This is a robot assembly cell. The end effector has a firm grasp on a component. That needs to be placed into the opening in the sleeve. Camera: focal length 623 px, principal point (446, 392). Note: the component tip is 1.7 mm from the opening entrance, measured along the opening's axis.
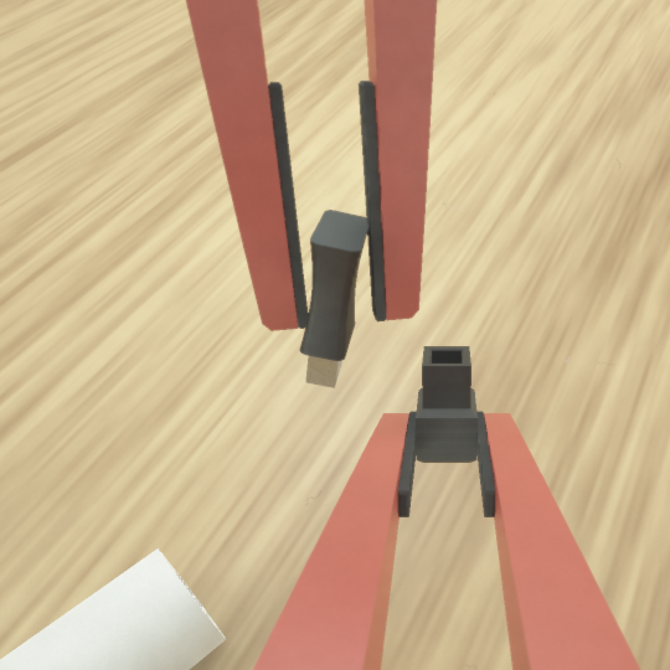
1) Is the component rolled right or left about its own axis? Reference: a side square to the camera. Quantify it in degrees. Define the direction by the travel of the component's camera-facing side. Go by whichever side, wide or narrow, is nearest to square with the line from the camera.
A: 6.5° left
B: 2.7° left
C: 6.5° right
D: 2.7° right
A
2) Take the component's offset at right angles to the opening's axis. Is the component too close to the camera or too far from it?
Too close
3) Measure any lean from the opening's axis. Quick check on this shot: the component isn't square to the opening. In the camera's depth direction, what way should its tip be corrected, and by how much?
Toward the camera, 14.0°
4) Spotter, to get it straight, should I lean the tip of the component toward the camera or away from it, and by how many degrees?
Toward the camera, 14.0°
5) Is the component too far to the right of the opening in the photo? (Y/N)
N
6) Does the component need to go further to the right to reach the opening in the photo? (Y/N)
Y
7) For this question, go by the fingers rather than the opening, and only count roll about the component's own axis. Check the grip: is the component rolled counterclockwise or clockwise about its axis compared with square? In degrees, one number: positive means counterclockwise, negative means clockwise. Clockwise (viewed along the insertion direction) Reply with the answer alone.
-15.3
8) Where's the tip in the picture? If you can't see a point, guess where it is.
(324, 374)
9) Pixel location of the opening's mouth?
(446, 355)
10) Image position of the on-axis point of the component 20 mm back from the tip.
(334, 286)
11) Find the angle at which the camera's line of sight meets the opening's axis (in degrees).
70.2
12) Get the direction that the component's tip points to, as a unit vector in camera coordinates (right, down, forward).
[-0.21, 0.79, 0.57]
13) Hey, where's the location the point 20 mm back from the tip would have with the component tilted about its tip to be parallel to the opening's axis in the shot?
(315, 276)
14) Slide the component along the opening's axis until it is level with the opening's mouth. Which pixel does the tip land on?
(324, 382)
